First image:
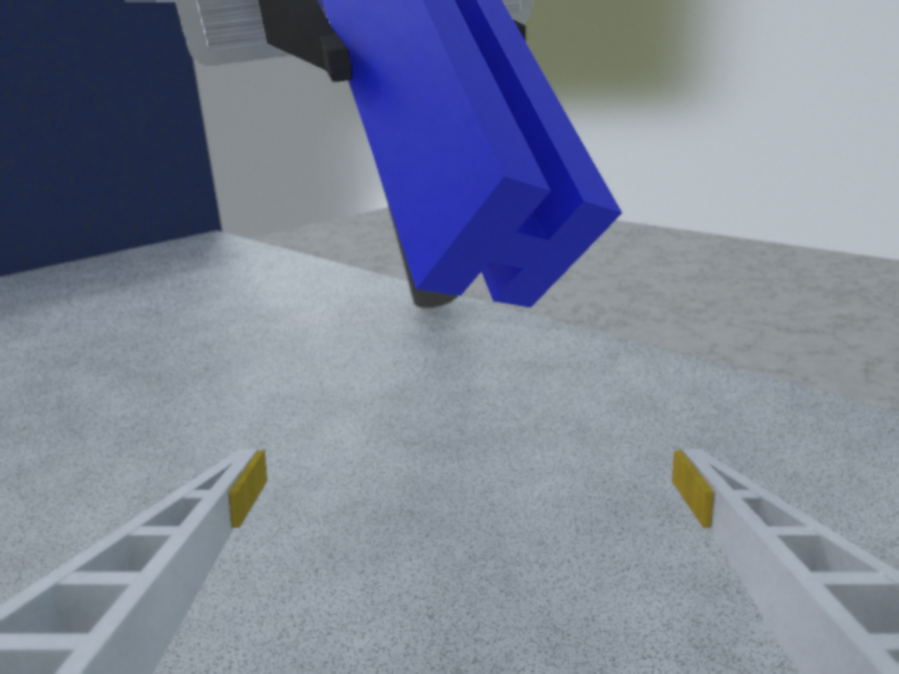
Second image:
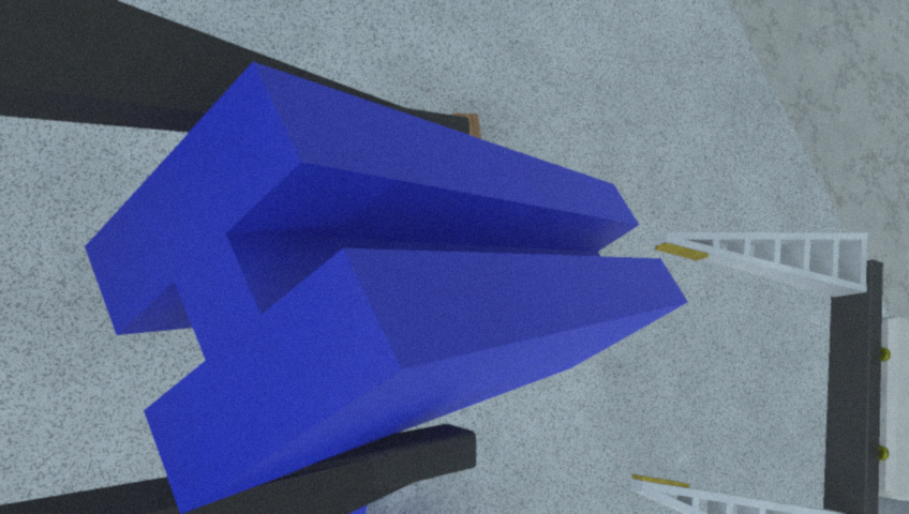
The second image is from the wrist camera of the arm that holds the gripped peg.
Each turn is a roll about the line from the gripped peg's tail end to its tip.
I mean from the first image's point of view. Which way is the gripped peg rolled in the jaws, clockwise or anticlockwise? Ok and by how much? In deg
30° clockwise
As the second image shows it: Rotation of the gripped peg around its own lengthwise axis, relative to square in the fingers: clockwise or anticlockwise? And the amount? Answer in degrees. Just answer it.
30° anticlockwise
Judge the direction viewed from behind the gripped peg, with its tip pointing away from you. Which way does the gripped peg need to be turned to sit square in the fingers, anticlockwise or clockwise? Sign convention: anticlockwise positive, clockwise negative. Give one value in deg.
-30
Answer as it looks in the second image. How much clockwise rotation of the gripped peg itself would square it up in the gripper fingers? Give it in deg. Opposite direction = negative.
+30
